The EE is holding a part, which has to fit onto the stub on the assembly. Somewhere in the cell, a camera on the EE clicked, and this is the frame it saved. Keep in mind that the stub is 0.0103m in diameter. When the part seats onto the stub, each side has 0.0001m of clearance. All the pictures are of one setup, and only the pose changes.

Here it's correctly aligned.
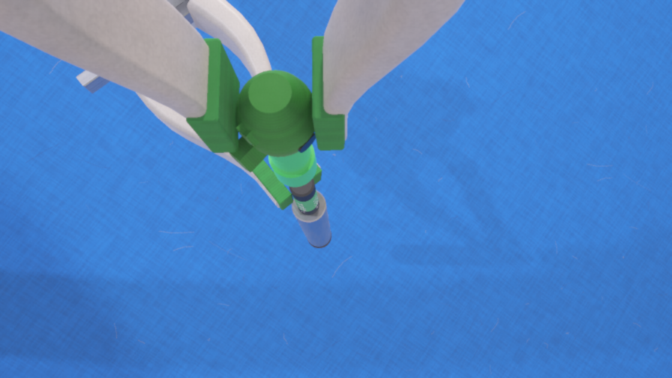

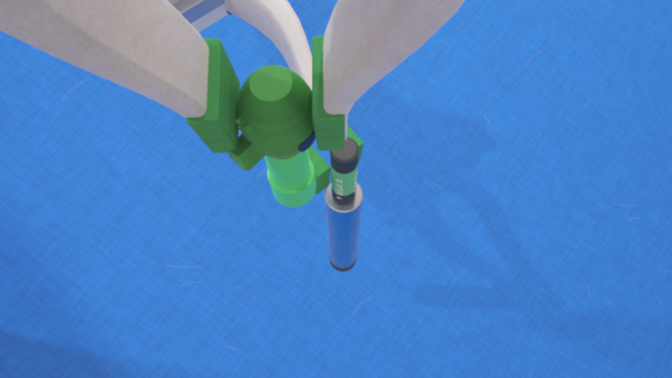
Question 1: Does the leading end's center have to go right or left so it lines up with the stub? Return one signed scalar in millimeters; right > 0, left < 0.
18.6
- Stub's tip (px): [344, 148]
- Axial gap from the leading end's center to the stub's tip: 0.2 mm
